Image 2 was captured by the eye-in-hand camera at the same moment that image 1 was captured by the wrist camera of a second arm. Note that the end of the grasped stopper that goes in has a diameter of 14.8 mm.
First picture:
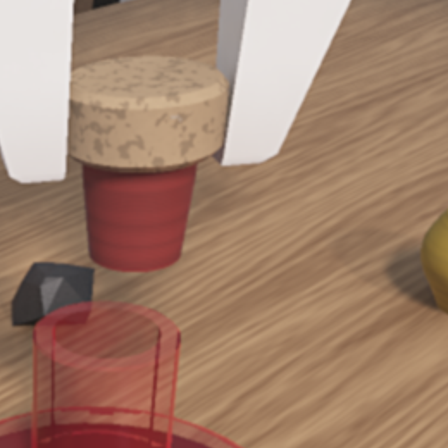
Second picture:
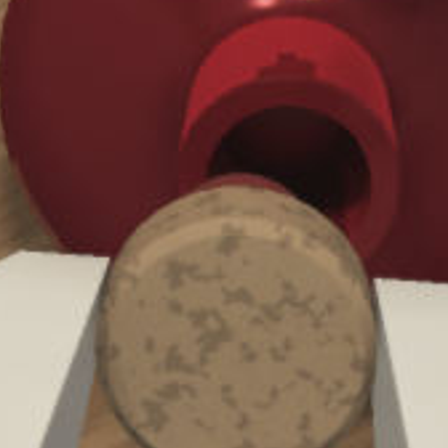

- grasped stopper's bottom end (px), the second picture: [240, 243]
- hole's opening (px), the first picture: [106, 332]
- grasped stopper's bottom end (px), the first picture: [134, 252]
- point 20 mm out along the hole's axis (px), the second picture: [287, 266]
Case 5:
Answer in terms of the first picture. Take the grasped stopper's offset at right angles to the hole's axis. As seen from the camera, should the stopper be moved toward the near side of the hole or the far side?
near
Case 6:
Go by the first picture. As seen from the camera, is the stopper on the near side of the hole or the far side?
far
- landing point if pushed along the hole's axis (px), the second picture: [244, 201]
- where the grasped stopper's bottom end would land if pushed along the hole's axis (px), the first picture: [130, 324]
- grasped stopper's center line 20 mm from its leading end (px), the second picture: [237, 338]
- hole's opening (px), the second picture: [288, 186]
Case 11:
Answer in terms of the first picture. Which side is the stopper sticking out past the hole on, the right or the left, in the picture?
right
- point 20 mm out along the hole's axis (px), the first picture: [113, 195]
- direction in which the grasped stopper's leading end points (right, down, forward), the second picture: [0.00, -0.18, 0.98]
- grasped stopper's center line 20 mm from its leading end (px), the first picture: [142, 104]
